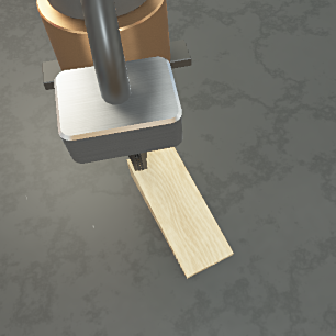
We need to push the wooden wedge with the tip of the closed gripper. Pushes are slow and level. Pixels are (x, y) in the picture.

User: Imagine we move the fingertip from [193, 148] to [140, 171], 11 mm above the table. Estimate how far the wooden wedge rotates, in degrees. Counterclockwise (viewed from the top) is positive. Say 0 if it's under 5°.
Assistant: 35
